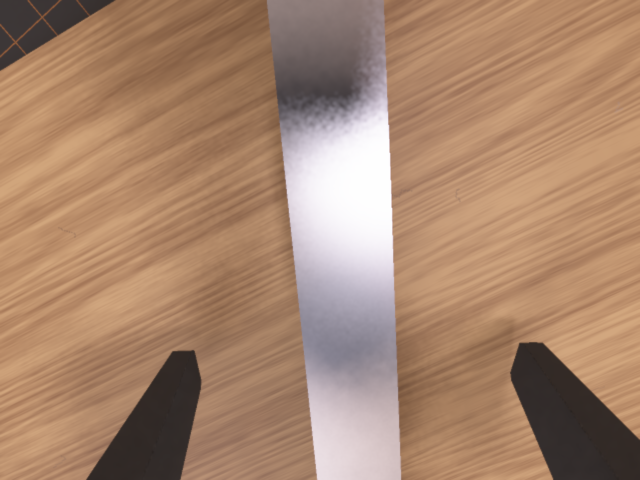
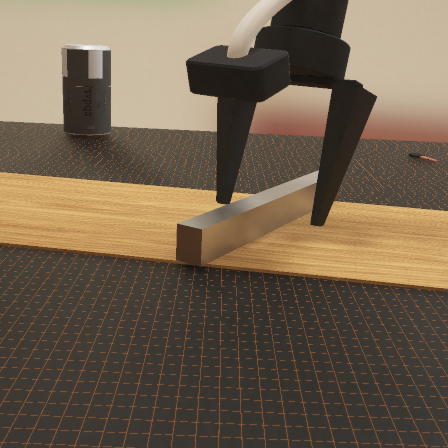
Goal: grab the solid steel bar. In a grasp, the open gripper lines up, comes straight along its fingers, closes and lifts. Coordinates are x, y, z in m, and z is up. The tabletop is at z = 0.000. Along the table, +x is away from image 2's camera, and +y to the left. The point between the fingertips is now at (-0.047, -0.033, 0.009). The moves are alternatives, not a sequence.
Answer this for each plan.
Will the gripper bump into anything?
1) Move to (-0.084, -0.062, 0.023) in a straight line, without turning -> Yes
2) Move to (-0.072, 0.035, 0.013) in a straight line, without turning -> Yes
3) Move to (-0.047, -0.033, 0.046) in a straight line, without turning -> No
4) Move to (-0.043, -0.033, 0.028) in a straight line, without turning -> No
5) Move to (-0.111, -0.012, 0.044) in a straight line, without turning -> No
